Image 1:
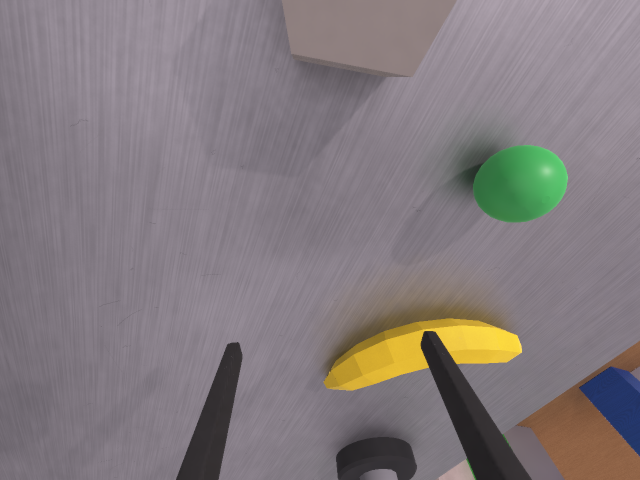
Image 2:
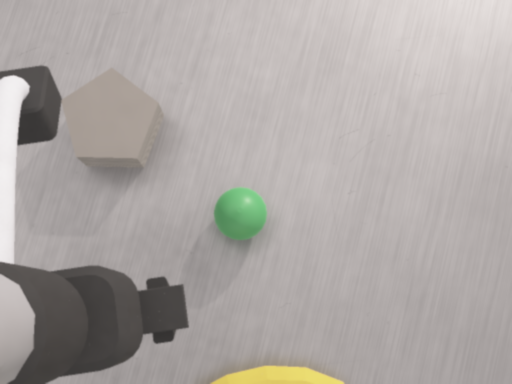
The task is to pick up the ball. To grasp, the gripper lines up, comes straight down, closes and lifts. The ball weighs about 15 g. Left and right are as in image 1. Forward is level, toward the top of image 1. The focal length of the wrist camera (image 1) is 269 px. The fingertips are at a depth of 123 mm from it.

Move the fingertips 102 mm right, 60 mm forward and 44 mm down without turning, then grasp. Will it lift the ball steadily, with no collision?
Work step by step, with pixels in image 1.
Open fingertips: [449, 182] and [609, 177]
Their height above the table: 12 mm
Way in: clear.
The fingers overlap it by 24 mm from their tips.
Width at the pads: 35 mm
Once gripped, the pads press on it head-on.
Weight: about 15 g
Center of mass: [516, 185], 0 mm horizontally from the middle of where it's gripped
The pads can hold that.
Answer: Yes

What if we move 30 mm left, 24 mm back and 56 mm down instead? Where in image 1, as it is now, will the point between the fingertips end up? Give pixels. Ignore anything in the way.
[279, 299]

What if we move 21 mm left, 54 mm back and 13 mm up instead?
[291, 435]
